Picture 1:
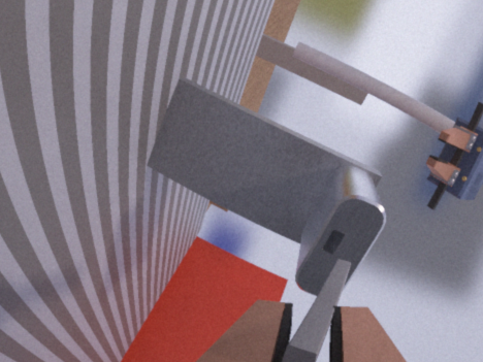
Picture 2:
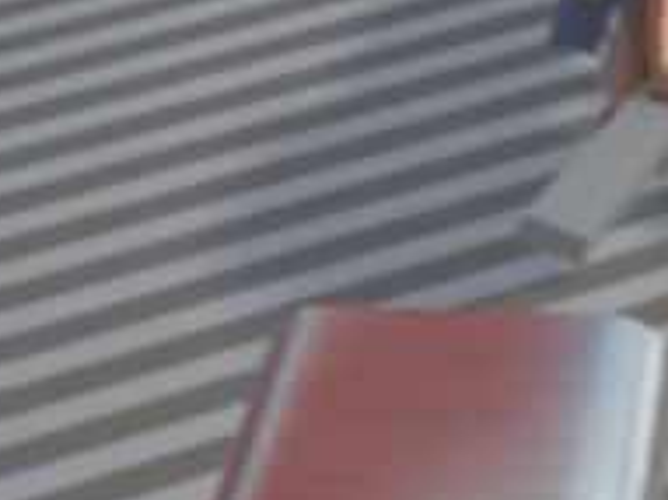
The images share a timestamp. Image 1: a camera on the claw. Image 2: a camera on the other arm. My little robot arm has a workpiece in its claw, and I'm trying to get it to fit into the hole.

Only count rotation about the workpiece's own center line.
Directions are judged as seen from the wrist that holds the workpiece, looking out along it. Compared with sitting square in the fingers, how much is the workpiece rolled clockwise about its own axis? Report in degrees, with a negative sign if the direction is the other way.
11
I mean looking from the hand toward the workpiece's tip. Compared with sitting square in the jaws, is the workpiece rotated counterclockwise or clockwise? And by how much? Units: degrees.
11 deg clockwise
